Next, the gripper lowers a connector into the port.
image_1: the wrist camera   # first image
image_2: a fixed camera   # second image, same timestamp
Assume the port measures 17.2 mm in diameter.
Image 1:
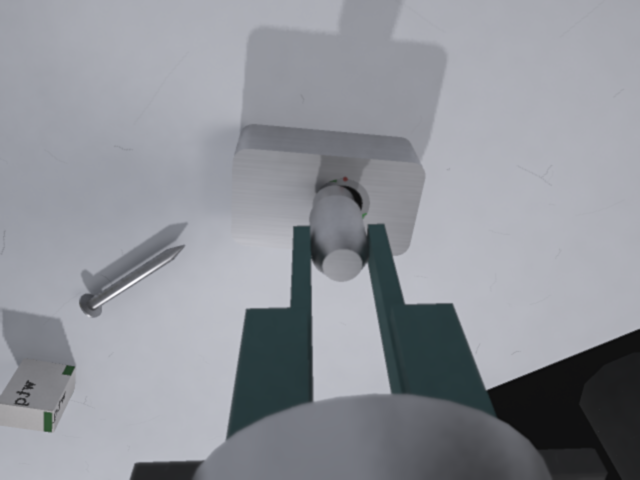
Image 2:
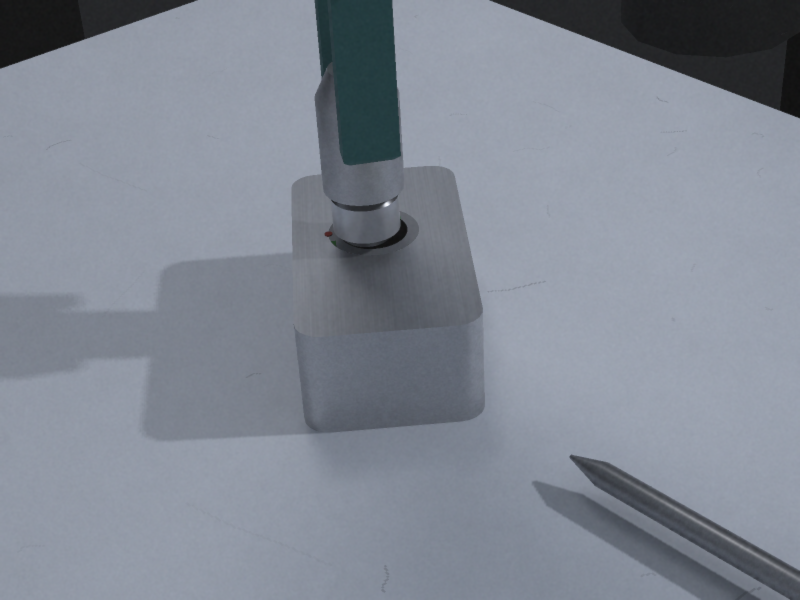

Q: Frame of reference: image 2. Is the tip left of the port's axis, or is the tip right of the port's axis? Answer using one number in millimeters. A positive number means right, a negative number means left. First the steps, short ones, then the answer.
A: Tip at [367, 234], port at [373, 231]
Gap along the axis ≈ 1.3 mm
Pushed straight in, it lands at [367, 239]
Its miss has a component of 6.3 px left
Scale that way ≈ 3.98 px/mm
Offset = 6.3 / 3.98 = 1.6 mm
=> -1.6
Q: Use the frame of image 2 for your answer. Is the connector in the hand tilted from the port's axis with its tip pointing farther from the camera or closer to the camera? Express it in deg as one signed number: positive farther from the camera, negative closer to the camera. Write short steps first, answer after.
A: If it were straight, the connector would be seen about 59° from end-on
It's seen about 59° from end-on
Its tail end leans 59 - 59 = 0°
=> 0
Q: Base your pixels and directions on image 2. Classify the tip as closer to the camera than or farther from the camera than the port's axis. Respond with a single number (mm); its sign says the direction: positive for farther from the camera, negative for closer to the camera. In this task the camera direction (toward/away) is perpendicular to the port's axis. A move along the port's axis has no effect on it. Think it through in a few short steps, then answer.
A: Image 2: tip at [367, 234], port at [373, 231]
Image 1: tip at [332, 201], port at [341, 204]
Let g be the gap along the axis, d the offset away from image 2's camera, and s the offset to the right in image 2
s ≈ -1.6 mm
In image 2 it looks -0.8 mm out along the axis: 0.86 g + 0.52 d = -0.8
In image 1 it looks -3.3 mm across the axis (right is positive): 0.96 d - 0.27 s = -3.3
Solving: g = 1.4 mm, d = -3.9 mm
=> -3.9
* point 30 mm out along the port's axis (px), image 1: [347, 243]
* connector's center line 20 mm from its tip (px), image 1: [336, 226]
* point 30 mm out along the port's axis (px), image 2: [366, 124]
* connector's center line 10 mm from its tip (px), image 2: [364, 199]
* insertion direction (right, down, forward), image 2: [0.05, 0.83, 0.56]
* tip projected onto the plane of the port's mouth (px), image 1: [332, 200]
